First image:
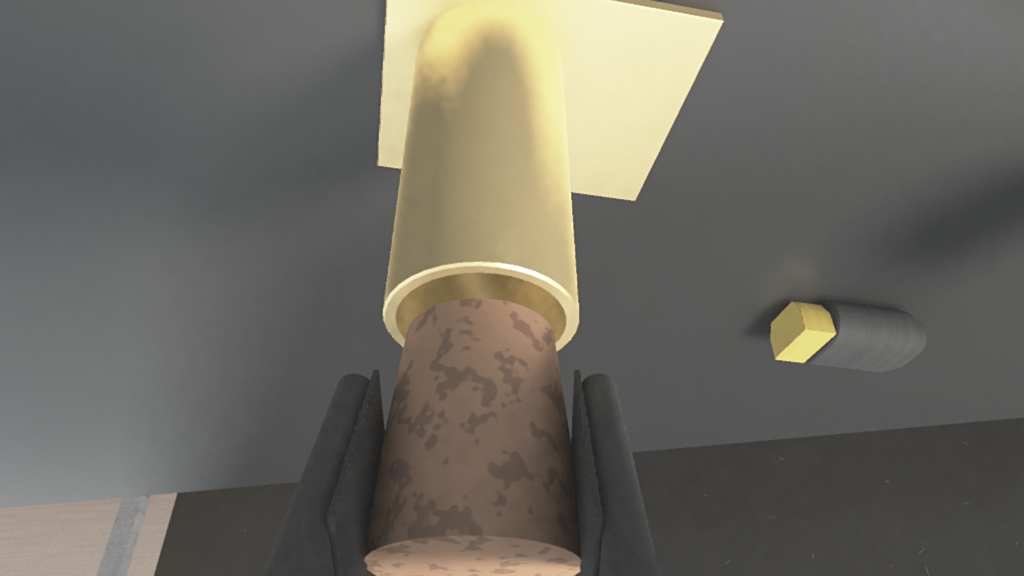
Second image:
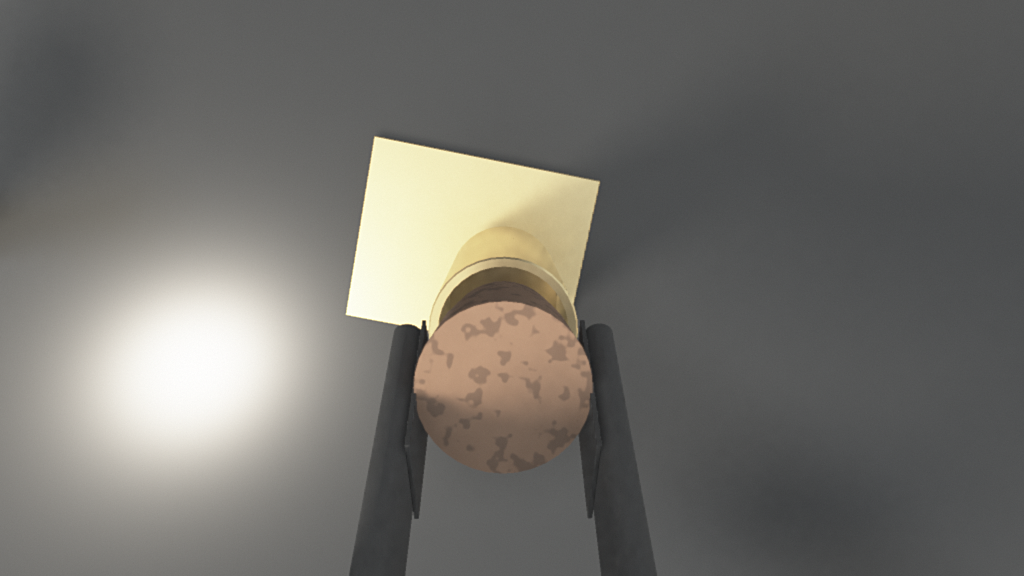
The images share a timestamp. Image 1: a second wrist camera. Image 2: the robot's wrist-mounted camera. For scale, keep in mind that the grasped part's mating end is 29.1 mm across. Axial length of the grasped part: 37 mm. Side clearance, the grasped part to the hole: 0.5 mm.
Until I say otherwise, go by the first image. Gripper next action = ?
It's lined up and straight, so push it straight in.

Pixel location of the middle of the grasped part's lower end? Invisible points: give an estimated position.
[480, 339]

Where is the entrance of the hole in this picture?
[481, 323]

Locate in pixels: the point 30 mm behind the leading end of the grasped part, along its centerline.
[475, 514]

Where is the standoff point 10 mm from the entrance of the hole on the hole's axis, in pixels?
[479, 373]

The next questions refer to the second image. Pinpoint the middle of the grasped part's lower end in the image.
[503, 336]

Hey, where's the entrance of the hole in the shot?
[503, 331]

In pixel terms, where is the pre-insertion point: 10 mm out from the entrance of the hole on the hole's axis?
[503, 342]

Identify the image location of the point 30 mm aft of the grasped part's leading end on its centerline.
[503, 376]

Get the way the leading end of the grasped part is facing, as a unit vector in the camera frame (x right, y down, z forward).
[-0.01, -0.17, 0.99]

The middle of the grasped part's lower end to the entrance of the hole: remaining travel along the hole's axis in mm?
3.5 mm

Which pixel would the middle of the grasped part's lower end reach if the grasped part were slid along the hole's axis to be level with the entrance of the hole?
[503, 332]

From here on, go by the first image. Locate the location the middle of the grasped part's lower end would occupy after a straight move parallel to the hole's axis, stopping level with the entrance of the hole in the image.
[481, 322]

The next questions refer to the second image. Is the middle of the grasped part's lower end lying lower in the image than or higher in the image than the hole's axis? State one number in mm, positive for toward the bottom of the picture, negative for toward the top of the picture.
0.4
